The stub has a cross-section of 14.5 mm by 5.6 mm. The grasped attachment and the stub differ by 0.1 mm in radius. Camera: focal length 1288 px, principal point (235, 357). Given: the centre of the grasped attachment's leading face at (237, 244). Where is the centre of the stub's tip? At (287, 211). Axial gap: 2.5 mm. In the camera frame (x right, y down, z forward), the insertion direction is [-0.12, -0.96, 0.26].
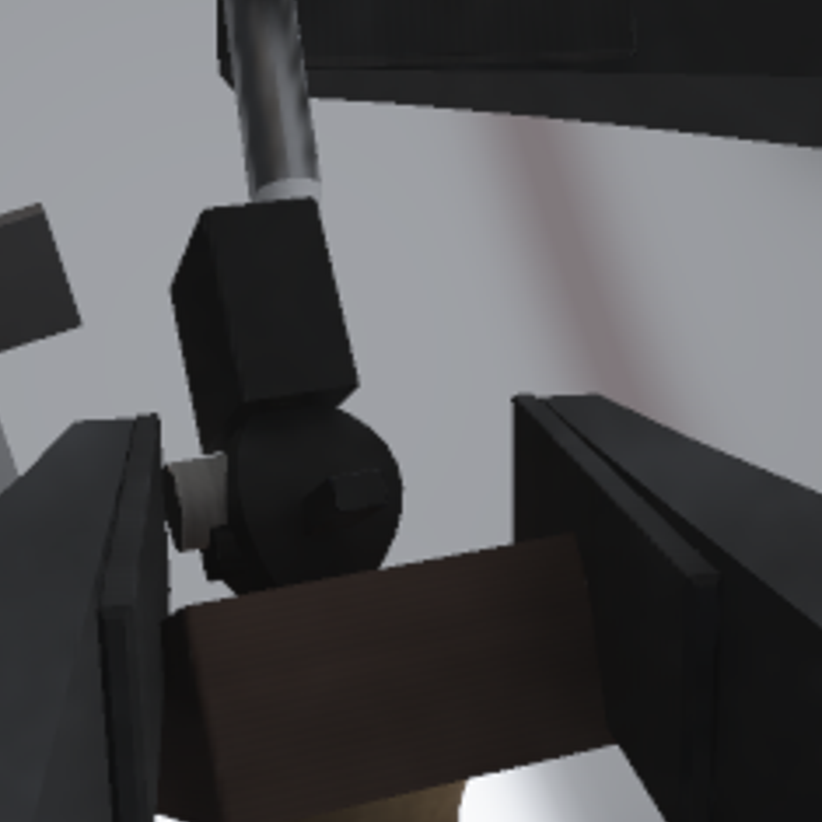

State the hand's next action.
Tilt the grasped attachment's tail end 5° left, pivoting on its leading end. Twist it 11° counterclockwise, as seen from its tail end. Move the grasped attachment 4.6 mm right. Then slide it straight on.

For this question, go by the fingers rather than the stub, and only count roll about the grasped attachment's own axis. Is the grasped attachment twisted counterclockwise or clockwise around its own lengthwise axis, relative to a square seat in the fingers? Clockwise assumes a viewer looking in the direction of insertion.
Clockwise

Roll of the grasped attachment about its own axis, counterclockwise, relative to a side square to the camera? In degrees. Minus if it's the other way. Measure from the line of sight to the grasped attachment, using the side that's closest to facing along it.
-15

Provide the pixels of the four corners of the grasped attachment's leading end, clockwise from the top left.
(200, 207), (317, 193), (268, 275), (167, 288)

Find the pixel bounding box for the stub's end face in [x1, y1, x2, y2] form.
[254, 178, 322, 241]

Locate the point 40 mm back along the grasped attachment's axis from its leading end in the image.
(339, 717)

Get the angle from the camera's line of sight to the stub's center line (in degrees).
69°

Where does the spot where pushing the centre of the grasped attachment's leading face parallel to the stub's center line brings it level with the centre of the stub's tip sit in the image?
(234, 217)

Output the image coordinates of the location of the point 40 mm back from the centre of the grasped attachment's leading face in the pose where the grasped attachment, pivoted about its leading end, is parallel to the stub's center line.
(299, 723)

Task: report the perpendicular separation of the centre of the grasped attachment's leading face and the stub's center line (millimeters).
4.6 mm
